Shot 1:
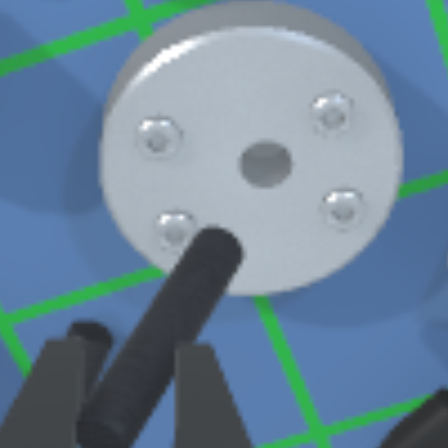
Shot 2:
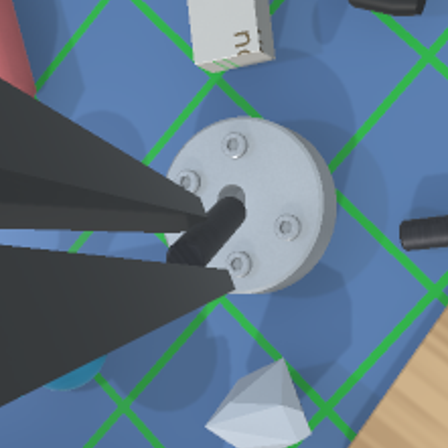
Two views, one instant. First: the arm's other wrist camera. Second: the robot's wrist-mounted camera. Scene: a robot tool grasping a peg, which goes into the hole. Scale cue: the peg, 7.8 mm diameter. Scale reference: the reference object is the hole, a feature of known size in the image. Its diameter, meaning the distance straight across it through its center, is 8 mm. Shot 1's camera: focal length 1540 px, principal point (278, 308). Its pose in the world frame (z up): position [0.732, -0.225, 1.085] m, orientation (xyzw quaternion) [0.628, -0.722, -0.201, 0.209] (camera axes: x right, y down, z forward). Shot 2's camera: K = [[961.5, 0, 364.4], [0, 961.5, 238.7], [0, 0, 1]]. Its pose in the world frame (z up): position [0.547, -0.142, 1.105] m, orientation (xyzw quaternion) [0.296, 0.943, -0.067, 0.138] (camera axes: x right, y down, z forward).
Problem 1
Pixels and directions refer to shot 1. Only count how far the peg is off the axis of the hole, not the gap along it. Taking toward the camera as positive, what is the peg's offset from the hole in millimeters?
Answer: -4 mm
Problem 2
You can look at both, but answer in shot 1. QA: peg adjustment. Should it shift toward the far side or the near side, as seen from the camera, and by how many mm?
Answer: Near side, 4 mm
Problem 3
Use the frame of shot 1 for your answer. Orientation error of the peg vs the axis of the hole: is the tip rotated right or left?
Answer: right
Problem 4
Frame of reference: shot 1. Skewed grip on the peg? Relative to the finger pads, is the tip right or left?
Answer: right
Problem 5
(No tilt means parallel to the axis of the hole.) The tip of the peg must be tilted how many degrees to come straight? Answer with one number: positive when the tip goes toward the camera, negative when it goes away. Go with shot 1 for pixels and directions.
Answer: -2.7°
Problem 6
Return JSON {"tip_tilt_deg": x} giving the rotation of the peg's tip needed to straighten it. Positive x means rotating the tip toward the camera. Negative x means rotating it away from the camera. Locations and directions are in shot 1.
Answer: {"tip_tilt_deg": -2.7}
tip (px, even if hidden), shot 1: (219, 246)
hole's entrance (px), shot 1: (266, 164)
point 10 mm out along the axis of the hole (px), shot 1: (269, 197)
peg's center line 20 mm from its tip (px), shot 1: (168, 328)
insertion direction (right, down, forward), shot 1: [-0.05, -0.55, 0.83]
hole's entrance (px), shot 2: (231, 199)
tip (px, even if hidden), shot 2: (230, 211)
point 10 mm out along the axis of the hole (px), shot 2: (213, 196)
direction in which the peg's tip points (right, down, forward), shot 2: [0.07, -0.25, 0.97]
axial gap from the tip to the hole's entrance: 16 mm
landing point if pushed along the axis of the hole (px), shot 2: (257, 216)
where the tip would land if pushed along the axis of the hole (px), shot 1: (218, 192)
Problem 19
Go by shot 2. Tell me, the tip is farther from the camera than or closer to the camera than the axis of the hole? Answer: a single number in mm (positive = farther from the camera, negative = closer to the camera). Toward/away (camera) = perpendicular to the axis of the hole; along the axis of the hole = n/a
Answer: -8
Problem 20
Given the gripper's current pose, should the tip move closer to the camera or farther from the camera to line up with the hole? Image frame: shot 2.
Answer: farther
